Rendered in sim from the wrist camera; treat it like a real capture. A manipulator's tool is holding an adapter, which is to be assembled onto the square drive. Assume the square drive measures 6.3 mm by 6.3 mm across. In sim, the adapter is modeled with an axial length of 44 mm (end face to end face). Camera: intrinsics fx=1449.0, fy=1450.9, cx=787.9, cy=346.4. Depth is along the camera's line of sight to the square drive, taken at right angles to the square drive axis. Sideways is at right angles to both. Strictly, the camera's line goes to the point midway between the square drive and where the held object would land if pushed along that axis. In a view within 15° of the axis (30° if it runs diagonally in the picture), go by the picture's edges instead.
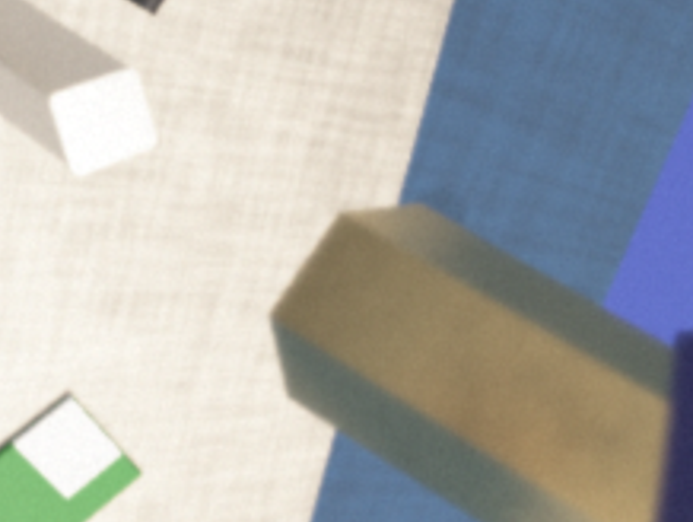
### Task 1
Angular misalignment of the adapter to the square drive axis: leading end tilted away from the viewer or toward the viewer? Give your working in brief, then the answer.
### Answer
If it were straight, the adapter would be seen about 43° from end-on
It's seen about 57° from end-on
Its tail end leans 57 - 43 = 14° away from the viewer, so its leading end points toward the viewer
=> toward
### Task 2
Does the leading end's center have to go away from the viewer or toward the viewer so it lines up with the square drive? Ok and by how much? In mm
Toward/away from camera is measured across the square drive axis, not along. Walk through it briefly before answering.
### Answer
Leading end at x=350, y=296, square drive at x=105, y=121
Gap along the axis ≈ 29.3 mm
Pushed straight on, it lands at x=118, y=135
Its miss has a component of 18.5 px away from the viewer
Scale that way ≈ 12.67 px/mm
Offset = 18.5 / 12.67 = 1.5 mm
=> 1.5 mm toward
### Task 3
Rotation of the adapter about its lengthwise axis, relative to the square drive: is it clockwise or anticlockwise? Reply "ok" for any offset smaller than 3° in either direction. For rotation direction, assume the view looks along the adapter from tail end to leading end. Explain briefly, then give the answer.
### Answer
Across its leading end, its midline runs from x=287, y=388 to x=412, y=206
Matched to the square drive, that would run from x=266, y=354 to x=427, y=244
So it's rolled about 34° anticlockwise
=> anticlockwise
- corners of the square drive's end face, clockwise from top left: x=50, y=97, x=135, y=67, x=157, y=144, x=75, y=175
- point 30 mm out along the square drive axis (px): x=345, y=287
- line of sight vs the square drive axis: 33°
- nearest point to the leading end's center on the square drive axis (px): x=338, y=283
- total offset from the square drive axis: 1.5 mm
